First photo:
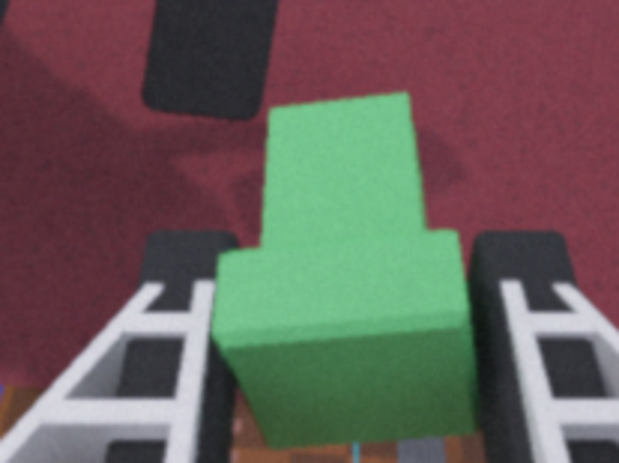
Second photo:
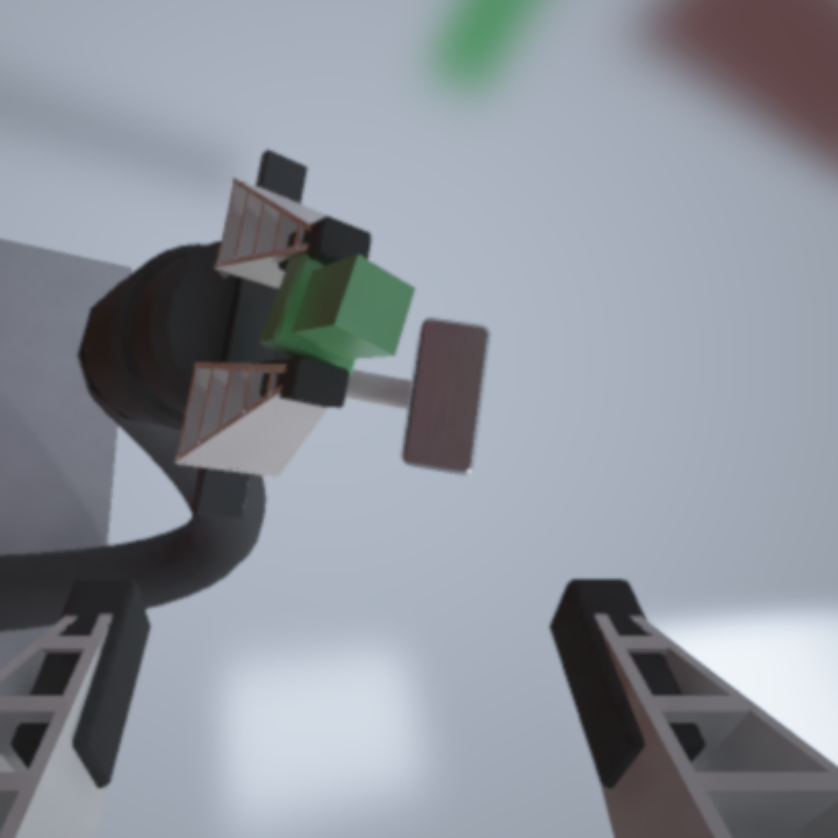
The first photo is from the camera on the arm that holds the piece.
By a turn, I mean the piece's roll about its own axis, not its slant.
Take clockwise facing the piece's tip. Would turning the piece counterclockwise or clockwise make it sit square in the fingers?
counterclockwise
